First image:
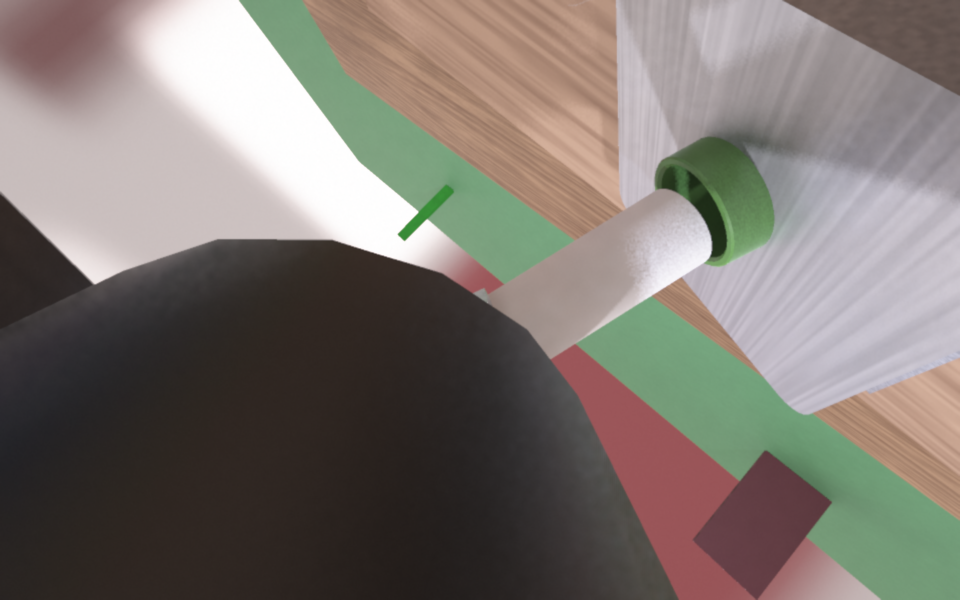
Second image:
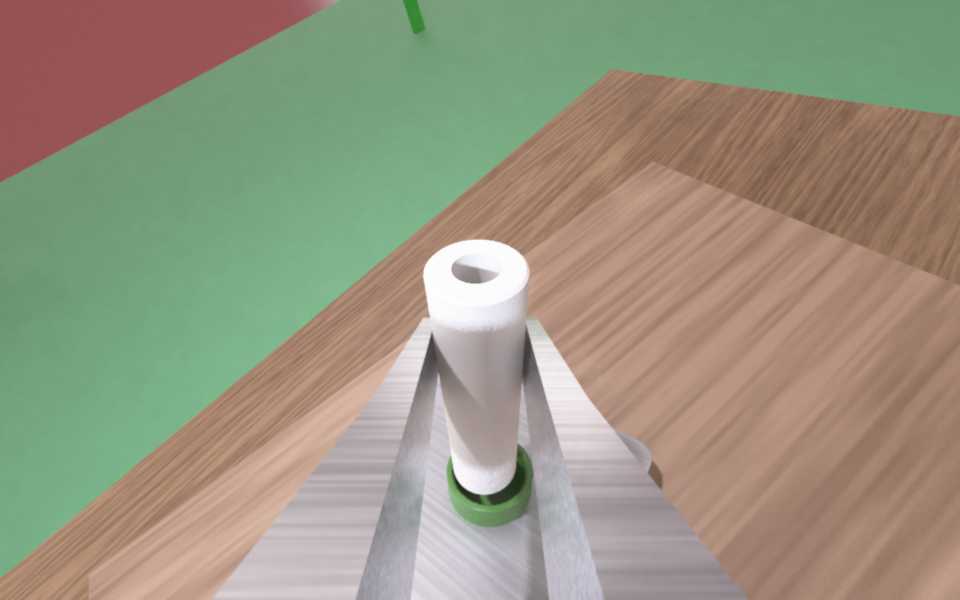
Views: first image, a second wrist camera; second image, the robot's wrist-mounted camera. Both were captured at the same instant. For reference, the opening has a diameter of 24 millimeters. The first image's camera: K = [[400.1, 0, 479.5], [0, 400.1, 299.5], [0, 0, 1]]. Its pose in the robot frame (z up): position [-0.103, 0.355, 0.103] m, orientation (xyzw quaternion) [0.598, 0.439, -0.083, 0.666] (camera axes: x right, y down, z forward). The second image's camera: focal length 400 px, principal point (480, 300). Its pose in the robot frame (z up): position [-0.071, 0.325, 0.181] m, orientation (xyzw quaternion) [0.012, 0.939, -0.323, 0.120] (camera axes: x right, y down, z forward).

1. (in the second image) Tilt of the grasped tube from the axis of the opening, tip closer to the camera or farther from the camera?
Farther
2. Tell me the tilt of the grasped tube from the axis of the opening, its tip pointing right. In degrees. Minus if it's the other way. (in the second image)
1
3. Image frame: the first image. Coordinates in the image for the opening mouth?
(688, 214)
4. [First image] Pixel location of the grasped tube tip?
(677, 227)
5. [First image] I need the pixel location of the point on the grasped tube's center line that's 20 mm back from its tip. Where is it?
(607, 271)
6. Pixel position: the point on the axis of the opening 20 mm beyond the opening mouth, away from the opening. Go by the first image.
(612, 254)
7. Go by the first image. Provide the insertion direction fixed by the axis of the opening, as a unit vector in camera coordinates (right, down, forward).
[0.88, -0.47, -0.09]
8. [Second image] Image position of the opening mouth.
(489, 468)
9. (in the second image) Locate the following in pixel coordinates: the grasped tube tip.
(484, 462)
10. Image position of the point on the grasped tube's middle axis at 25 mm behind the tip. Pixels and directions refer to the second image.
(482, 420)
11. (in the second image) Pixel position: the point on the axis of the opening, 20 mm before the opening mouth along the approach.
(489, 429)
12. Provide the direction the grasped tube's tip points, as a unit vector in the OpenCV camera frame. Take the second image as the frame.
[0.03, 0.74, 0.67]
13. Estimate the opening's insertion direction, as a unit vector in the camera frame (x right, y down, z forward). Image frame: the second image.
[0.02, 0.83, 0.56]
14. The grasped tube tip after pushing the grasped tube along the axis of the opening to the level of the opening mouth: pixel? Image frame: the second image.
(484, 468)
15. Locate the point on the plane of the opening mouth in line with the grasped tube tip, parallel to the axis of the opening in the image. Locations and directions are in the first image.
(690, 220)
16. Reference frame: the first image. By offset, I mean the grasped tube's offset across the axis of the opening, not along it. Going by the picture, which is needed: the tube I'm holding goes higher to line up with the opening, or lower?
higher
